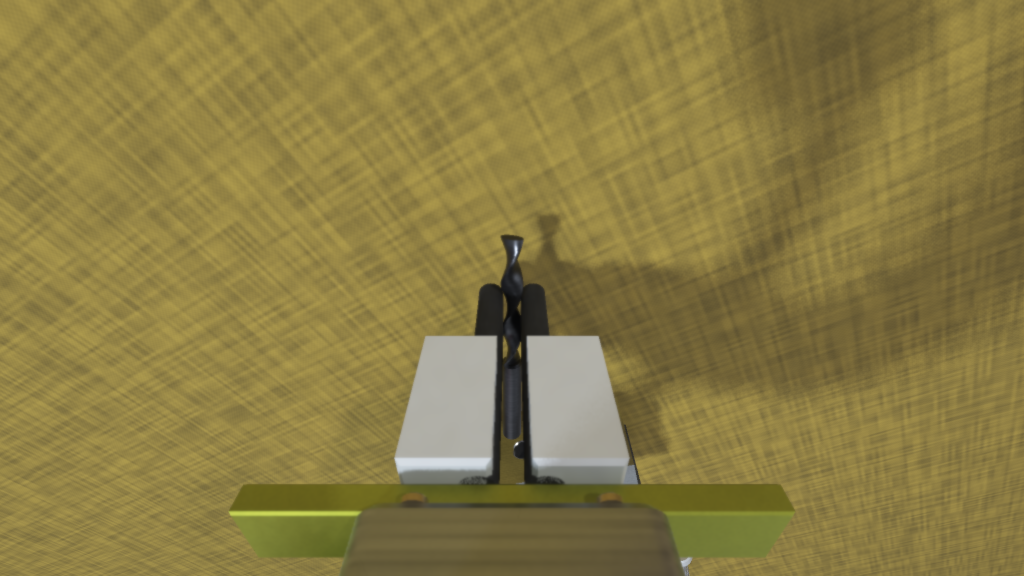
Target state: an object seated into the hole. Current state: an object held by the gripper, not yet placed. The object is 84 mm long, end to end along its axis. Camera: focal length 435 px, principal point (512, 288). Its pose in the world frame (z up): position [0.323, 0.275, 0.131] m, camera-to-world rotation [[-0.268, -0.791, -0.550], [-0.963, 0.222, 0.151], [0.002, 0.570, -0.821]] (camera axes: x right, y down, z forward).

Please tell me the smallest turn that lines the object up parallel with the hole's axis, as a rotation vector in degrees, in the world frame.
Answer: [0, -1, 16]

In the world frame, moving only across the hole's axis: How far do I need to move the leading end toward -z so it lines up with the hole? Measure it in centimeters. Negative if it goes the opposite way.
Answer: +0.27

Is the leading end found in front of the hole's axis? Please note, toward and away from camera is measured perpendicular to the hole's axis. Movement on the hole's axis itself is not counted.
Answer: Yes

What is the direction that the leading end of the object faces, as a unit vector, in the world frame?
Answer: [-0.96, 0.27, 0.02]

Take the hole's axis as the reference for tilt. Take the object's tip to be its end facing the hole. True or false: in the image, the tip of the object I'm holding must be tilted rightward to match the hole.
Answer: True

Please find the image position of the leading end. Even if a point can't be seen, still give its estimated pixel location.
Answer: (511, 433)

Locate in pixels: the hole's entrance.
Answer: (522, 449)

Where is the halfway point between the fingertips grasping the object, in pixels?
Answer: (511, 309)

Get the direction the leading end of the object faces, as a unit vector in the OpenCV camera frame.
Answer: [0.00, 0.83, 0.56]

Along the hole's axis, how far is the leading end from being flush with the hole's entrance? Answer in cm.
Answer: 1.49 cm

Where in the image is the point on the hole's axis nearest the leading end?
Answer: (512, 427)

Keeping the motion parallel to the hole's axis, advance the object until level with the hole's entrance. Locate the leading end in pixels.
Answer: (521, 455)
